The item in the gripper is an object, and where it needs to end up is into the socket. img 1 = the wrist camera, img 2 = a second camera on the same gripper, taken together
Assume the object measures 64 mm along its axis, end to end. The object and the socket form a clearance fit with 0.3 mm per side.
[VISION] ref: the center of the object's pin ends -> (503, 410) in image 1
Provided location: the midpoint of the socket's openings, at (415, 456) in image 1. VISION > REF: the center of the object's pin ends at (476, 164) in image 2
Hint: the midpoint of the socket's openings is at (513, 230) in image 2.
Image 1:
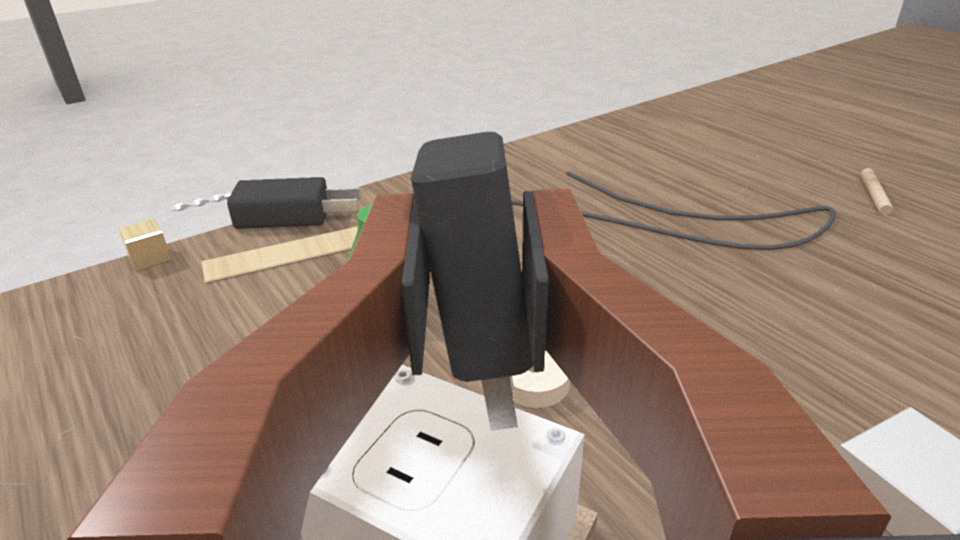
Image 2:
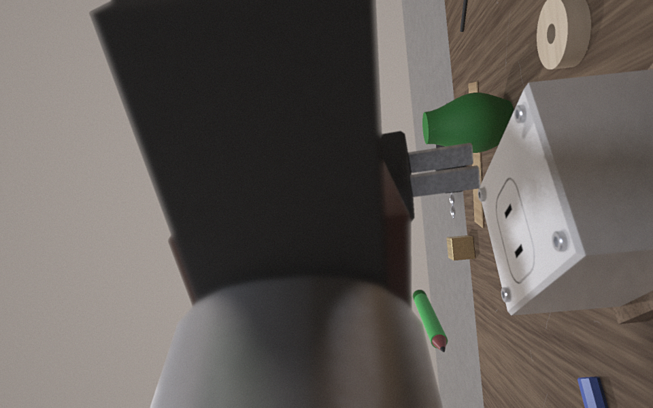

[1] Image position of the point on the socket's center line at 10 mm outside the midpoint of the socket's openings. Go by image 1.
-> (411, 427)

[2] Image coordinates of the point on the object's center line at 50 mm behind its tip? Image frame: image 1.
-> (469, 216)

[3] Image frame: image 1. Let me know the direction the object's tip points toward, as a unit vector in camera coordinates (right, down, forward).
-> [0.15, 0.89, 0.44]

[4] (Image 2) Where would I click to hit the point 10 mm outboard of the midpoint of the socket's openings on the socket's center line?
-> (478, 234)

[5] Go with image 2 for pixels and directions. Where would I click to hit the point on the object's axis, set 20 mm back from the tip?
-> (402, 175)

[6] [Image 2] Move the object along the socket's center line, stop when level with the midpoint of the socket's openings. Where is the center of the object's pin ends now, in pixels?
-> (518, 160)

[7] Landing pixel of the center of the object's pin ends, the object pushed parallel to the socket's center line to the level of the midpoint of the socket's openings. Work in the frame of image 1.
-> (503, 443)

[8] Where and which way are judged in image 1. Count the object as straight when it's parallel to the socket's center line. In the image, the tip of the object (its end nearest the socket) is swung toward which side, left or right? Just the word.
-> right

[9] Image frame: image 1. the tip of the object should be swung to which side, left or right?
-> left

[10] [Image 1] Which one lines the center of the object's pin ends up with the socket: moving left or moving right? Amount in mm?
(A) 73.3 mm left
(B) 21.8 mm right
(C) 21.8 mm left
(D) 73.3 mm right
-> C

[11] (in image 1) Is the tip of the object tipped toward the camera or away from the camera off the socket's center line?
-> Toward

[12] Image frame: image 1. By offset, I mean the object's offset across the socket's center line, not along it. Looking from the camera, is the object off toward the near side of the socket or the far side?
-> Far side

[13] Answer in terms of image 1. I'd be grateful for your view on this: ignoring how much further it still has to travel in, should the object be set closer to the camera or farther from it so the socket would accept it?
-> closer

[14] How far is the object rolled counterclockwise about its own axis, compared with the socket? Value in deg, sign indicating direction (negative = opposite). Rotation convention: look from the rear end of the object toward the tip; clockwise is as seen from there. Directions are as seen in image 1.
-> 30

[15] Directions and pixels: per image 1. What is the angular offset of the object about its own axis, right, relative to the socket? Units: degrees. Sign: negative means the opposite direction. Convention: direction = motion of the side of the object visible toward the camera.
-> 30
